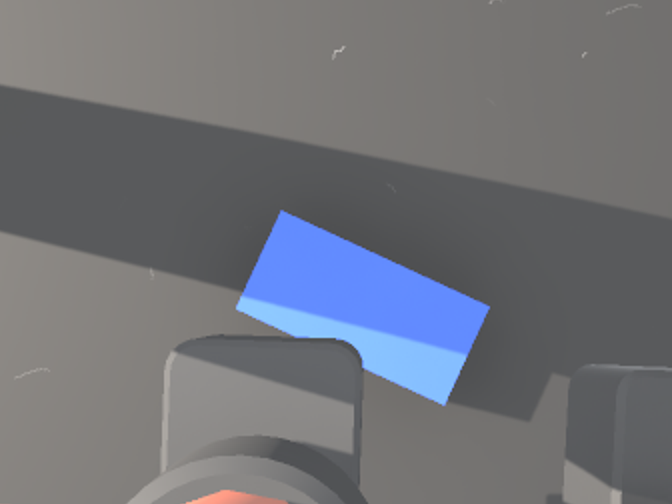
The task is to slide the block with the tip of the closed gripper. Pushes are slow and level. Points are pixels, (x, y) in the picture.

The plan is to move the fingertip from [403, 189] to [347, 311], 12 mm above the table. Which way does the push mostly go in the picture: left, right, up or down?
down

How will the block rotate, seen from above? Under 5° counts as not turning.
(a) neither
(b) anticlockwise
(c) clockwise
b
